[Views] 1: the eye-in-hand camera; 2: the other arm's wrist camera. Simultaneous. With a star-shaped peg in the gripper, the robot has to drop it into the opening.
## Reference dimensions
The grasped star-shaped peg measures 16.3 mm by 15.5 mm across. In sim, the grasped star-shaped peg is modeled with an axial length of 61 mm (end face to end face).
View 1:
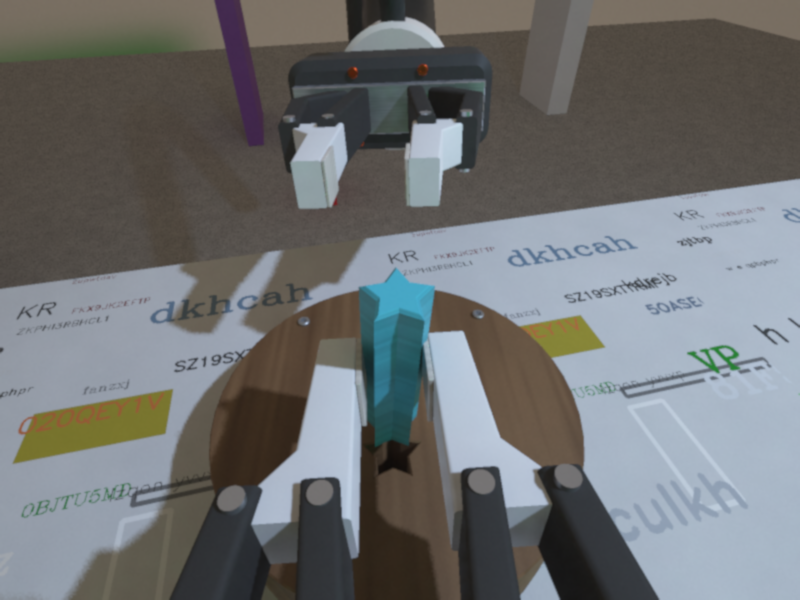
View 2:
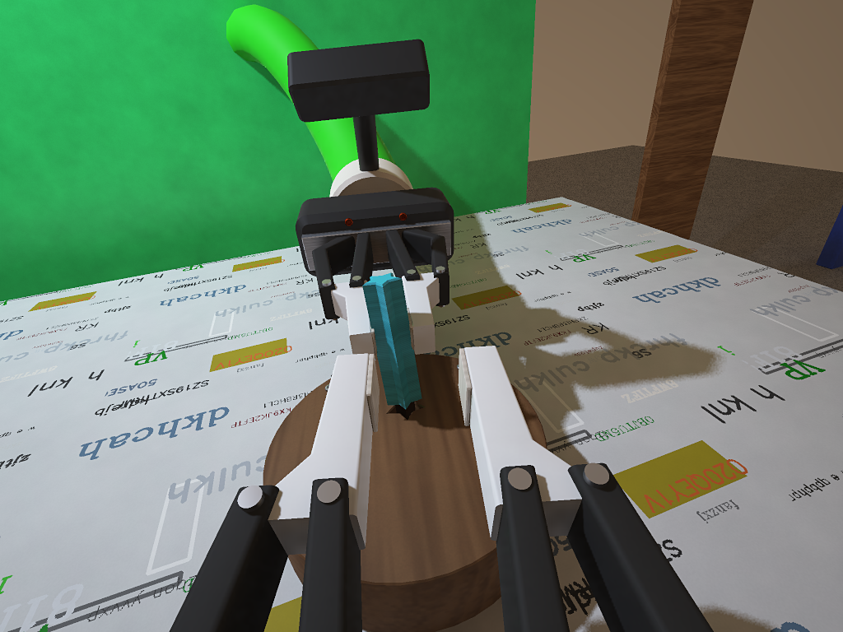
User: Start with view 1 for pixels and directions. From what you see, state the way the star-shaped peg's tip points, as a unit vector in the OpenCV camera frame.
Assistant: [-0.03, 0.67, 0.74]

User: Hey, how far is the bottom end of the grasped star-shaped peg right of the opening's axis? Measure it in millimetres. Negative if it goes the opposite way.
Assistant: -0.1

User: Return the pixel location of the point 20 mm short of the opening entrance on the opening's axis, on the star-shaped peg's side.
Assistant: (390, 416)

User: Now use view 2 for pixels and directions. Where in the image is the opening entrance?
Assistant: (405, 405)

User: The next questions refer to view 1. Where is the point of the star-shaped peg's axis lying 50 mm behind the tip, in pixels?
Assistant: (396, 326)

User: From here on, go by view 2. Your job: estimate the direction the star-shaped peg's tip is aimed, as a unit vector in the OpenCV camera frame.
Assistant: [0.14, 0.90, 0.41]

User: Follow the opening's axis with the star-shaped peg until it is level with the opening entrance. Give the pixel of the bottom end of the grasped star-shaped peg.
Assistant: (406, 412)

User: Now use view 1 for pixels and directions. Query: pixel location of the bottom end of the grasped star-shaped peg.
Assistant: (390, 425)

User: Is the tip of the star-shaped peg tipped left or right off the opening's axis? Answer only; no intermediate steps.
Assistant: left

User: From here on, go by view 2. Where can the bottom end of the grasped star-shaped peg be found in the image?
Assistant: (404, 399)

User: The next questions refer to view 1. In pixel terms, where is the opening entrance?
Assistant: (391, 451)

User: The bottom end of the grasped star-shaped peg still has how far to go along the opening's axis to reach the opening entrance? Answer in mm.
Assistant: 7.9 mm

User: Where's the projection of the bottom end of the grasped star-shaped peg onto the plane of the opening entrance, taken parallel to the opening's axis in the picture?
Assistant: (391, 439)

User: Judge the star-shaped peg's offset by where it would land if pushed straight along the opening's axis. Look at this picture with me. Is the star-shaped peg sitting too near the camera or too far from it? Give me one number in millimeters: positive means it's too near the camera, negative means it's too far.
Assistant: -4.4 mm

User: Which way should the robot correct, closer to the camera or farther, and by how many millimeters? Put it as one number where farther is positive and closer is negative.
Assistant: -4.4 mm

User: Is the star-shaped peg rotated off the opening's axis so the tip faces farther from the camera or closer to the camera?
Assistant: farther

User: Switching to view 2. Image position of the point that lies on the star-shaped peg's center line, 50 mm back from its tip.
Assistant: (386, 303)

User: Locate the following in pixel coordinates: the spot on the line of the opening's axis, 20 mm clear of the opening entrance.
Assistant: (400, 374)

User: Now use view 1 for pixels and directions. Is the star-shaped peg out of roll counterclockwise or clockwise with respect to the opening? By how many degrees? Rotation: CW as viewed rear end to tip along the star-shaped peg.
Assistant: 0°
